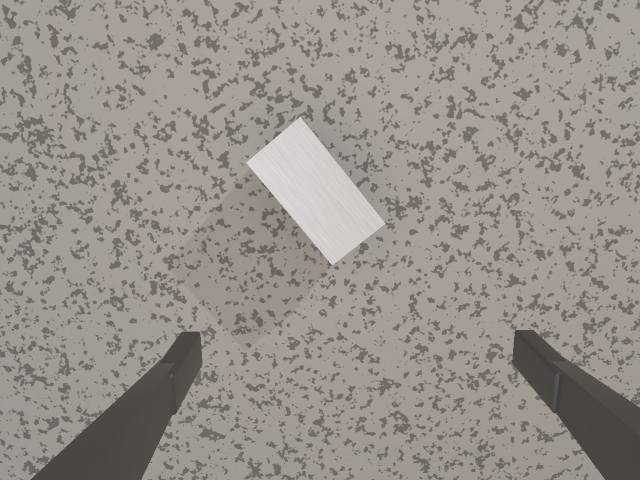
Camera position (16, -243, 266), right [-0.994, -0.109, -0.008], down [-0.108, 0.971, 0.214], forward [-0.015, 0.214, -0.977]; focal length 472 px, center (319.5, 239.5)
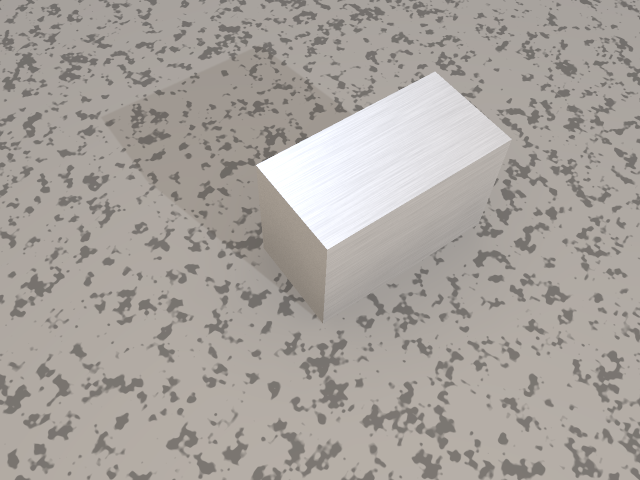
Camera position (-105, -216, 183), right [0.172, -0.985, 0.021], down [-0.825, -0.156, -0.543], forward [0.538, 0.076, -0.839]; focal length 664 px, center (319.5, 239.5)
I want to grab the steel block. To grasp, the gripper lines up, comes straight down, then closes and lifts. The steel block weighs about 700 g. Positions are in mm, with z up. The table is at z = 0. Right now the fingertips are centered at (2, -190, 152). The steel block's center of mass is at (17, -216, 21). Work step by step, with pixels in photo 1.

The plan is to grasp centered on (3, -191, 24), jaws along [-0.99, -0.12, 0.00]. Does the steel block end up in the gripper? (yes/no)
Open fingertips: (260, 240) and (415, 239)
Their height above the table: 24 mm
Way in: clear.
The fingers overlap it by 18 mm from their tips.
They meet a corner or a slope.
That's too steep for friction to hold.
Answer: no
